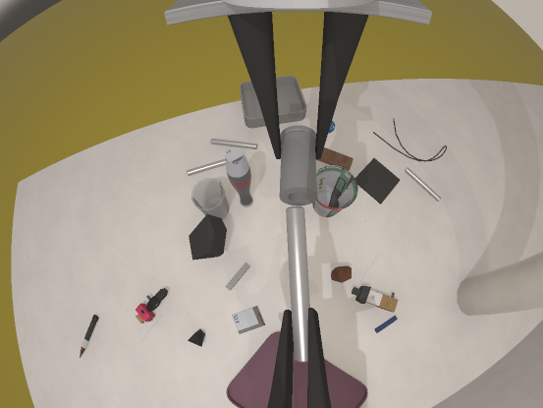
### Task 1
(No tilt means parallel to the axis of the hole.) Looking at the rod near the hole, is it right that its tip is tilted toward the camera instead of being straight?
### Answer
Yes
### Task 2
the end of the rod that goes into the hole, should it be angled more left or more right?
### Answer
right
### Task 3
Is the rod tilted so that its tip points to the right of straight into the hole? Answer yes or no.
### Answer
no
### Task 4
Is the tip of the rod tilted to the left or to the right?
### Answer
The tip is tilted to the left.
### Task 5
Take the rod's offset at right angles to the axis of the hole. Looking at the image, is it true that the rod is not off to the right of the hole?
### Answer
Yes
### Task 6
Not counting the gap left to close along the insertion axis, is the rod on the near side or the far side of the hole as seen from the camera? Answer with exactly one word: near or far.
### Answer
far
